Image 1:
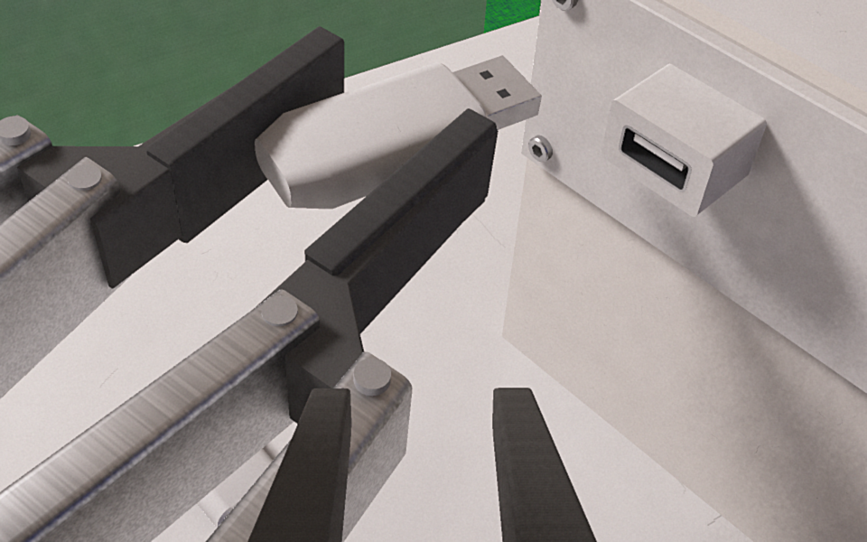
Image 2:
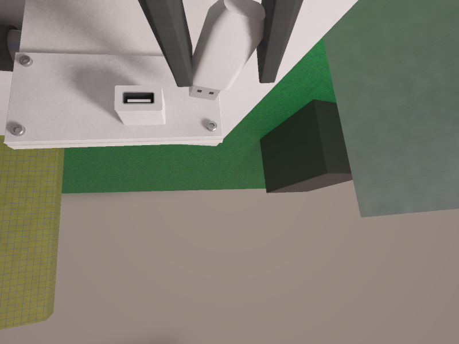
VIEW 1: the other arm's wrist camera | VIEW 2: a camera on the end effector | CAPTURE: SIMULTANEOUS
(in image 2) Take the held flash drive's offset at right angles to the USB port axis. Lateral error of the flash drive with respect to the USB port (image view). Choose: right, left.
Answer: Right
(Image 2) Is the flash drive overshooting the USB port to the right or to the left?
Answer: right
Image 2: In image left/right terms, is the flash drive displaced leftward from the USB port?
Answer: No
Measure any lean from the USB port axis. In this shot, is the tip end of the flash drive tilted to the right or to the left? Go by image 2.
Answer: It's tilted to the left.
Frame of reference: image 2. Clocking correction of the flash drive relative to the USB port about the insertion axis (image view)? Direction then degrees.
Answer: CCW 3 deg
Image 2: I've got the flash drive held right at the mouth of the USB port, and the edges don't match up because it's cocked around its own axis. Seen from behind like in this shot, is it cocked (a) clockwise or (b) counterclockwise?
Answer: a
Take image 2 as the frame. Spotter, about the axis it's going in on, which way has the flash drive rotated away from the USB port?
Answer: Clockwise
